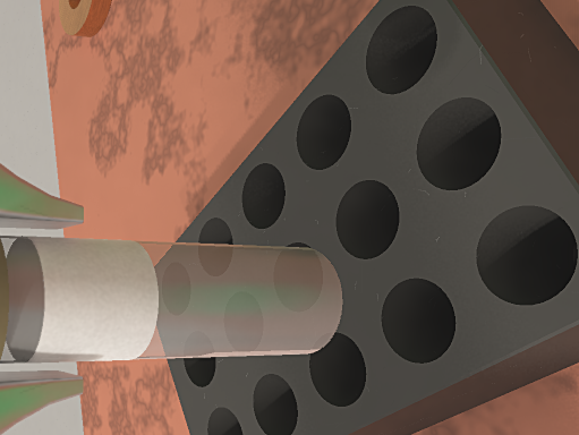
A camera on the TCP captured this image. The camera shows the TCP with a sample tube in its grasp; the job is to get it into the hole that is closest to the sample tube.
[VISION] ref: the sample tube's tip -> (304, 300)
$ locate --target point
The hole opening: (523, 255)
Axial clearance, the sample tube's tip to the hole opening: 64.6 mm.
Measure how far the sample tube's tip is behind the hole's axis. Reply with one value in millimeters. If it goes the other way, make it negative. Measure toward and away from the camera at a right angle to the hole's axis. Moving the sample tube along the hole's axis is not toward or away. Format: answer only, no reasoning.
0.7

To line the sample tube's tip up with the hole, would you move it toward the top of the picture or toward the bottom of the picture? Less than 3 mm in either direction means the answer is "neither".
up

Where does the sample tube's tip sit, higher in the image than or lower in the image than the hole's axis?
lower

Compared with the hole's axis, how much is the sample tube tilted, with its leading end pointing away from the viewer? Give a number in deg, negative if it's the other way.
0.7

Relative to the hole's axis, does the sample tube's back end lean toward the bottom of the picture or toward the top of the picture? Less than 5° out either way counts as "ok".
ok

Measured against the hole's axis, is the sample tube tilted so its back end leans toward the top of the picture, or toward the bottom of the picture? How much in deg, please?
2.1° up
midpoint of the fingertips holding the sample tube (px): (70, 299)
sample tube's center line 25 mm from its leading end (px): (201, 300)
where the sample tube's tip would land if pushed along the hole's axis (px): (521, 291)
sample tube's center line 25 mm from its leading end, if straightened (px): (201, 305)
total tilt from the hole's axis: 2.2°
